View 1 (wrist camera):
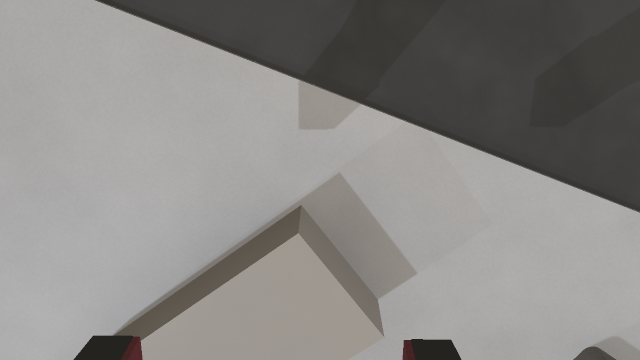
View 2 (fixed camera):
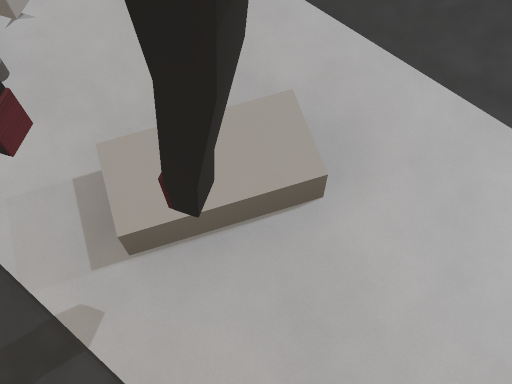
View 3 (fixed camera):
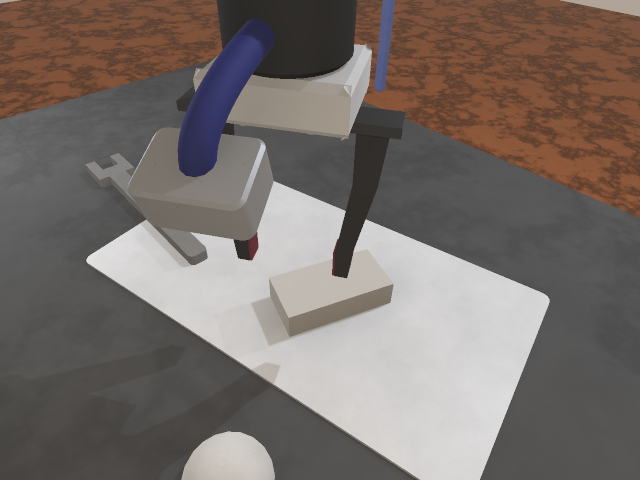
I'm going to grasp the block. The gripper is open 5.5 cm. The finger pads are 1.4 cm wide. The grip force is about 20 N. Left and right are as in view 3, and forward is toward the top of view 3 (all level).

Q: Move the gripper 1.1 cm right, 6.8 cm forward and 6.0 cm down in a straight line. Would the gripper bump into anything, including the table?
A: Yes.
